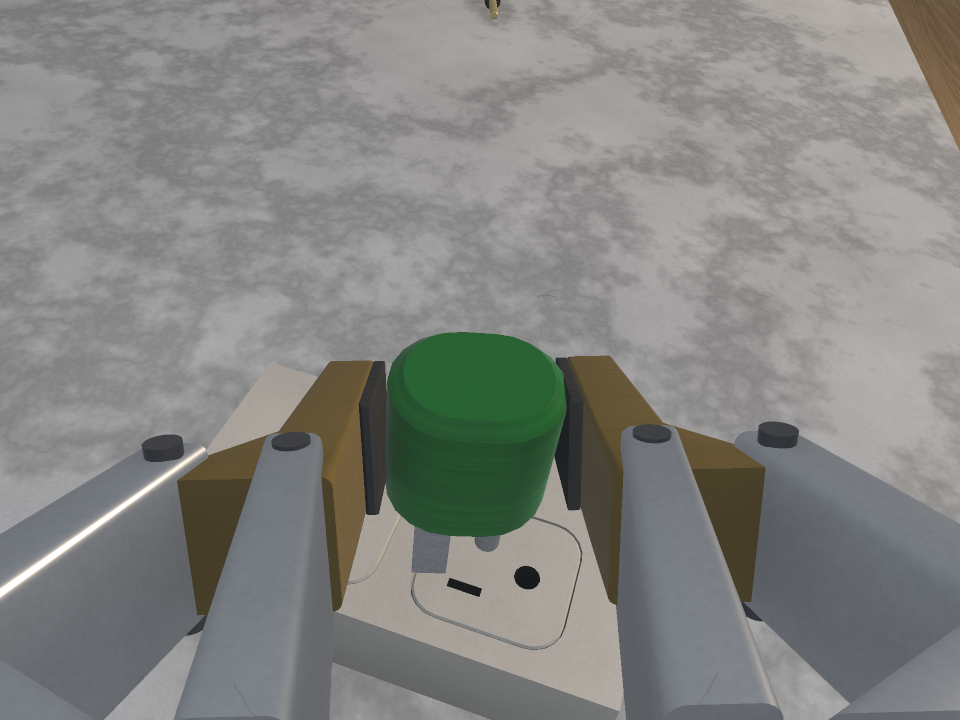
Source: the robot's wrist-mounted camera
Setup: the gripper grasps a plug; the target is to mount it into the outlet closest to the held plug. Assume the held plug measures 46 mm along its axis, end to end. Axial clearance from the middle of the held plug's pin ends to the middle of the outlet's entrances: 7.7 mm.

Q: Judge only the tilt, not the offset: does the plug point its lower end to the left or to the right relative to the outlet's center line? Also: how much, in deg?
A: 0°
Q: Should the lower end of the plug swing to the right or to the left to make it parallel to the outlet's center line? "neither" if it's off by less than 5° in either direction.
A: neither
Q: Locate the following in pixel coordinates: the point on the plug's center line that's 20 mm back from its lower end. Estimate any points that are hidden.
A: (465, 479)
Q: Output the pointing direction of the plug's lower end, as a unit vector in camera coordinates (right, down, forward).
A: [-0.10, 0.70, 0.71]
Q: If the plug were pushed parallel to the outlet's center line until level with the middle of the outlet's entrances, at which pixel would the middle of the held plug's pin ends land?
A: (453, 562)
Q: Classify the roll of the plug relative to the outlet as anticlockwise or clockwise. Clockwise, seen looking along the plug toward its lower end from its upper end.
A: Anticlockwise
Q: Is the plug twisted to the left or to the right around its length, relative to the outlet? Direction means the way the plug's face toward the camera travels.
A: Right
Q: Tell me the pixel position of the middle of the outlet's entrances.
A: (498, 568)
